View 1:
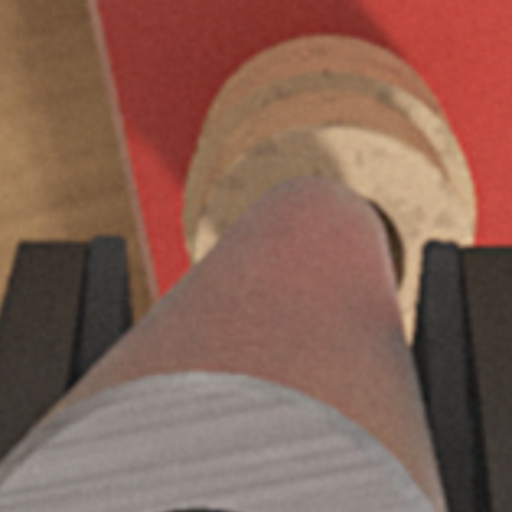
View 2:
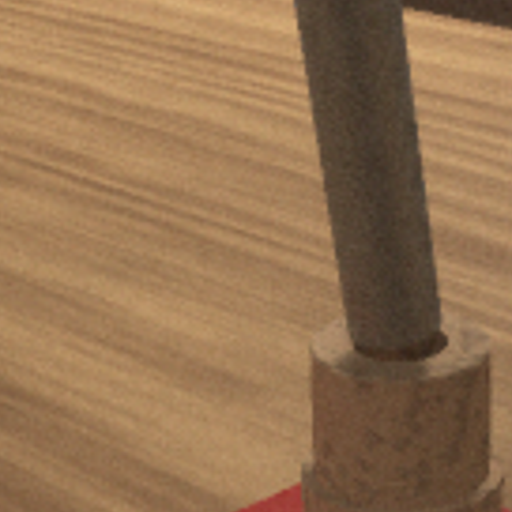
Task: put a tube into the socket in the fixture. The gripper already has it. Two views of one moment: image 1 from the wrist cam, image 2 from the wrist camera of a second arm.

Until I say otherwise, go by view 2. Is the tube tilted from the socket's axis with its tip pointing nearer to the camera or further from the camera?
Further

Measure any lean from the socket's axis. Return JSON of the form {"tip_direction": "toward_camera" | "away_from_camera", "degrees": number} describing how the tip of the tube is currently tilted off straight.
{"tip_direction": "away_from_camera", "degrees": 6}

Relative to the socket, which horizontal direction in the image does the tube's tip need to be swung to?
Left

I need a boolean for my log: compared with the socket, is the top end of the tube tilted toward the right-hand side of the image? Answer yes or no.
no

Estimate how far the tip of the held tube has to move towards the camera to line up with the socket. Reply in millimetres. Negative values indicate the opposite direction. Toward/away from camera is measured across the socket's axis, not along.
-2.7

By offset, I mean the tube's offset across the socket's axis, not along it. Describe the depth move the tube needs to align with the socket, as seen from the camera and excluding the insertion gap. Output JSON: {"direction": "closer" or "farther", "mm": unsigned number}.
{"direction": "farther", "mm": 2.7}
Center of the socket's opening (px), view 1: [331, 262]
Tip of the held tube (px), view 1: [312, 249]
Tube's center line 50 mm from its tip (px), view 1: [294, 310]
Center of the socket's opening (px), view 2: [400, 341]
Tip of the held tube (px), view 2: [394, 323]
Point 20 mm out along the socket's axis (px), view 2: [398, 210]
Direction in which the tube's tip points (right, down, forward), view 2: [0.15, 0.82, 0.55]
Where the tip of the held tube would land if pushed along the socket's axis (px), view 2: [395, 349]
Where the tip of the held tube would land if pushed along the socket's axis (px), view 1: [311, 240]
